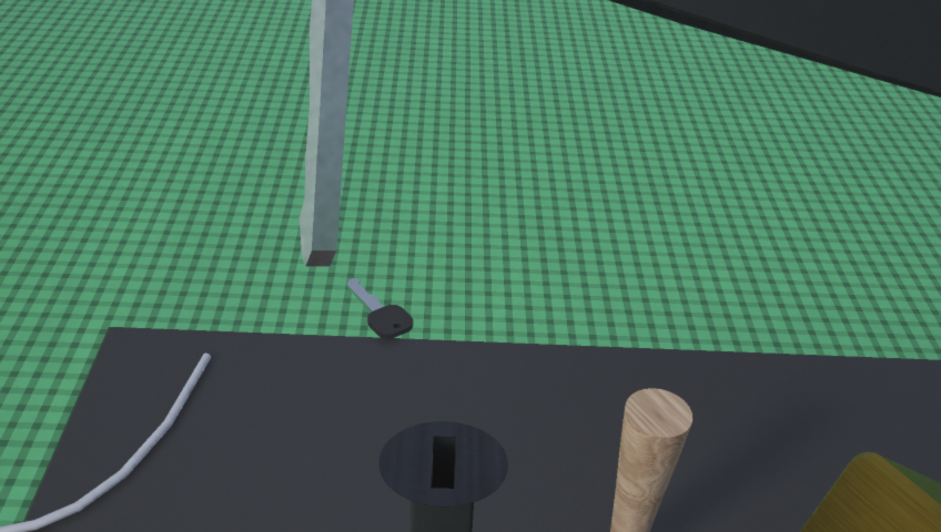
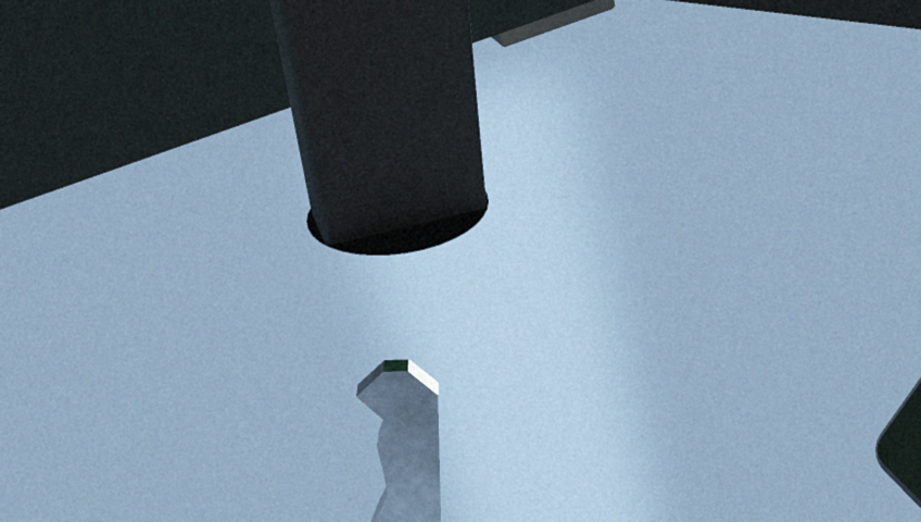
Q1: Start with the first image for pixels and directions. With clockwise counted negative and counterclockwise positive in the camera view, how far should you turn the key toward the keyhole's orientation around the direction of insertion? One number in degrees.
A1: -16.2°
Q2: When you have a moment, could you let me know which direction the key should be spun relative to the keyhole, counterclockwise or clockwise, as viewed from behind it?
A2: Clockwise
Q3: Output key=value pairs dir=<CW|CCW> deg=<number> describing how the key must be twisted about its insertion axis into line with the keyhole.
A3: dir=CW deg=16.2
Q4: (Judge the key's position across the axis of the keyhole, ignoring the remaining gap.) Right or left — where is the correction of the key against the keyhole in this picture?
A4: Right
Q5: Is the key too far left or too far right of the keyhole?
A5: left
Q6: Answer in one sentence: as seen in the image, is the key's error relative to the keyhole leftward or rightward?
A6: Its error is leftward.
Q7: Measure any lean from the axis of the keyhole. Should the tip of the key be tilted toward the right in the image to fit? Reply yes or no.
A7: yes
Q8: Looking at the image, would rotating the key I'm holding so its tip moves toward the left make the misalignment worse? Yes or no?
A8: Yes
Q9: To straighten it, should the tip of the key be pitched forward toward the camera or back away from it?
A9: The tip should be pitched back away from the camera.
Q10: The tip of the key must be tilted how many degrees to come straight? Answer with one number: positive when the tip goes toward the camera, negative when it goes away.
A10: -6.0°
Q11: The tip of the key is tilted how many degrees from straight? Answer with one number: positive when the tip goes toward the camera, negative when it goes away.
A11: +6.0°
